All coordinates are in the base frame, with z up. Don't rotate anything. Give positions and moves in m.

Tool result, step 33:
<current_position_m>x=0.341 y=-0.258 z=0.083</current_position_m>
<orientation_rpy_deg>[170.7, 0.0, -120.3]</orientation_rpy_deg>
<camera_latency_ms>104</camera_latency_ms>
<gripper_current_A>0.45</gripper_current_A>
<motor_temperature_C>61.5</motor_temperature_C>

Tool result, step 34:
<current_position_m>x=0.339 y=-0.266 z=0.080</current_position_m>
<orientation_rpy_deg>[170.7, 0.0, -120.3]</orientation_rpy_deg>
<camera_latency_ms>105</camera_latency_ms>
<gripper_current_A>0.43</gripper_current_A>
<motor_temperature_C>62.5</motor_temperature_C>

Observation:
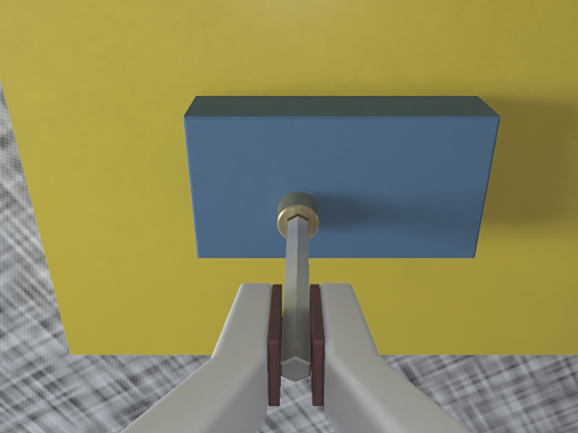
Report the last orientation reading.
[170.7, 0.0, -120.3]
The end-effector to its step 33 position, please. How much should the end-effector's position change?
x=0.002 y=0.008 z=0.003
